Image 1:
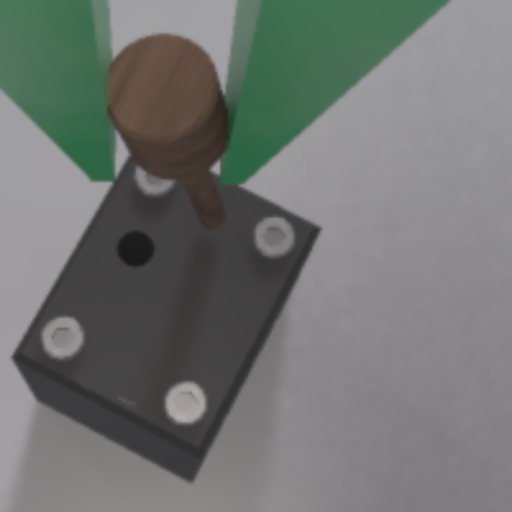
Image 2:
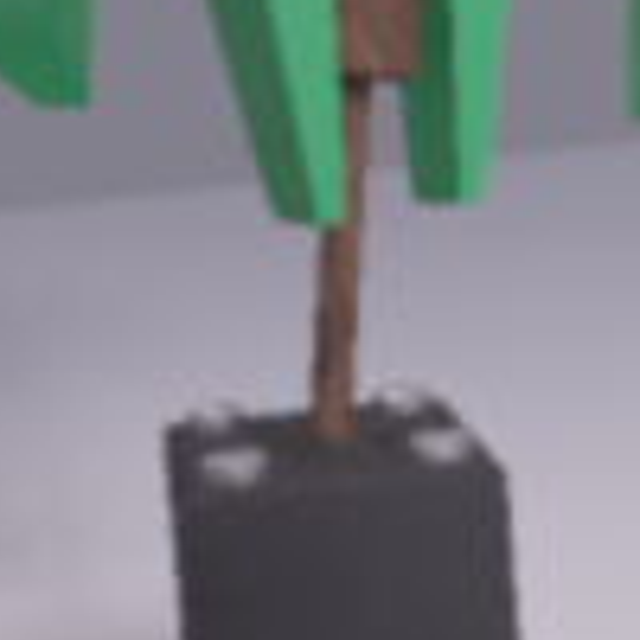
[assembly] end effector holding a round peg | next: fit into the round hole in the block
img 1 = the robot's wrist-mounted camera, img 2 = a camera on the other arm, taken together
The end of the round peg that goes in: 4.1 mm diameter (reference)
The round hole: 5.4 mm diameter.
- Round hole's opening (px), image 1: (135, 248)
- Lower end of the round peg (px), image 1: (212, 215)
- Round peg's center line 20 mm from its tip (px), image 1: (194, 170)
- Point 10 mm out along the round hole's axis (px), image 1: (134, 229)
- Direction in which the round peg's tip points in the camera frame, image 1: [0.11, 0.27, 0.96]
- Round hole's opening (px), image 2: (399, 437)
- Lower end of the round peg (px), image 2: (329, 440)
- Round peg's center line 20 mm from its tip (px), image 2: (341, 228)
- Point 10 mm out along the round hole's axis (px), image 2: (391, 337)
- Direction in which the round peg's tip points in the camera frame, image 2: [-0.06, 1.00, 0.01]
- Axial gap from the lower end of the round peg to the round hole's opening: 2.2 mm
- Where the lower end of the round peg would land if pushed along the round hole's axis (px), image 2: (331, 463)
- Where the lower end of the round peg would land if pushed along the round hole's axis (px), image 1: (211, 220)

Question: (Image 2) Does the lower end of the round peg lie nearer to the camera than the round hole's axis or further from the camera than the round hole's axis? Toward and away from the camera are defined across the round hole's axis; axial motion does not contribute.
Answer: Nearer

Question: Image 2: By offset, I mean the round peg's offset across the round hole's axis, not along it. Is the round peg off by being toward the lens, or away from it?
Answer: Toward the lens, 9.8 mm.

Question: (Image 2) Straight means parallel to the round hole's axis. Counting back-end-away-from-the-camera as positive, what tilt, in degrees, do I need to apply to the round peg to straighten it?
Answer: -6 degrees

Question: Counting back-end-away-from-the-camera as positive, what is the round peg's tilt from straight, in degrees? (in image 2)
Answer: 6 degrees

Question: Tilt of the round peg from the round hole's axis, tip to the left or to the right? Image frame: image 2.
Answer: Left

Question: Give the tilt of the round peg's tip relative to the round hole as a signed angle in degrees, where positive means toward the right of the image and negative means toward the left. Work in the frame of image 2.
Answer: -8°
